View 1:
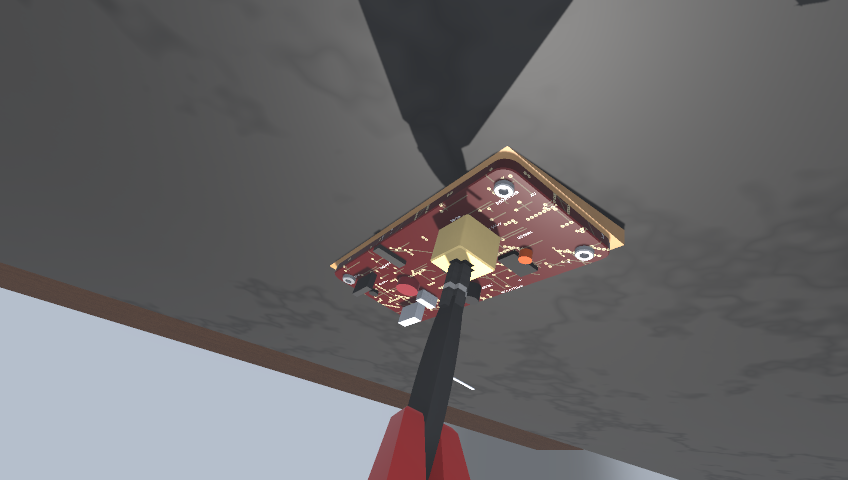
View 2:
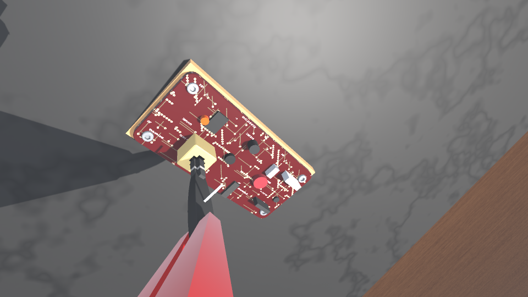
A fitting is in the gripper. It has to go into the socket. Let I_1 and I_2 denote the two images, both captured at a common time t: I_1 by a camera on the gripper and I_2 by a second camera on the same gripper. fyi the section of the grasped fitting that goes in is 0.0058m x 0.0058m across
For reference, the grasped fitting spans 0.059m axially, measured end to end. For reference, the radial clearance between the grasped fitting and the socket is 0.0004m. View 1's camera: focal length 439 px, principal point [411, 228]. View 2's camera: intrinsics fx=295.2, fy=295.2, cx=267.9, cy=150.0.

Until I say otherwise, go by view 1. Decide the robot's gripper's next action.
It's lined up and straight, so push it straight in.
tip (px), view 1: [460, 267]
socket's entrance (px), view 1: [461, 266]
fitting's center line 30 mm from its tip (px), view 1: [433, 378]
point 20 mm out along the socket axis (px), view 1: [445, 335]
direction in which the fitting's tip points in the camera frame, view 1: [0.26, -0.77, 0.58]
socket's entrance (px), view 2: [197, 161]
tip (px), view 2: [197, 163]
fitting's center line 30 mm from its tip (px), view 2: [200, 209]
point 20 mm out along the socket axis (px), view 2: [199, 190]
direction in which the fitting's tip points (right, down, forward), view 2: [-0.24, -0.52, 0.82]
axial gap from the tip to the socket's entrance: 1 mm
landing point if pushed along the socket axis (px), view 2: [197, 162]
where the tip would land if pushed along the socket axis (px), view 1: [461, 266]
